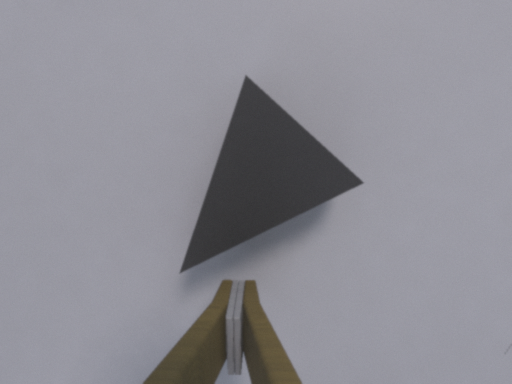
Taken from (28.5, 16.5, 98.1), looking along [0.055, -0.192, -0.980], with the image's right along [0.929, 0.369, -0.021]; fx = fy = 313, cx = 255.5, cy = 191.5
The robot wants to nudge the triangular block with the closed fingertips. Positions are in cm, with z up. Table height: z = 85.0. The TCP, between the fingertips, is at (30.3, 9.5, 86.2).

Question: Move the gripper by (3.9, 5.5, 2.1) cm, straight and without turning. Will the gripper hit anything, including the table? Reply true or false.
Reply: false

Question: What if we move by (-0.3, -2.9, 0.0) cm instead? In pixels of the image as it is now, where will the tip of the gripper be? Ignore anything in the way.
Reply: (208, 357)

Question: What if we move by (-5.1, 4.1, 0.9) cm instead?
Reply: (145, 173)

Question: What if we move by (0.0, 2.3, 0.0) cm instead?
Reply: (260, 255)

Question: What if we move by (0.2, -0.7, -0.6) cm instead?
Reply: (238, 311)
